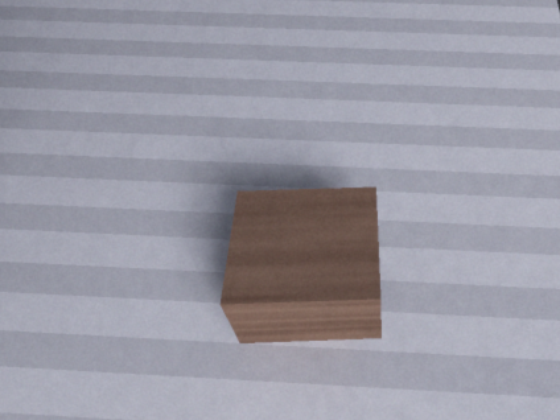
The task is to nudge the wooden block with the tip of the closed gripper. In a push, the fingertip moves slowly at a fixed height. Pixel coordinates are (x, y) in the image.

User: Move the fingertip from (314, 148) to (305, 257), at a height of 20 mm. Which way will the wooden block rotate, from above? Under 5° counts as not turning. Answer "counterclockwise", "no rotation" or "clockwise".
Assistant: no rotation
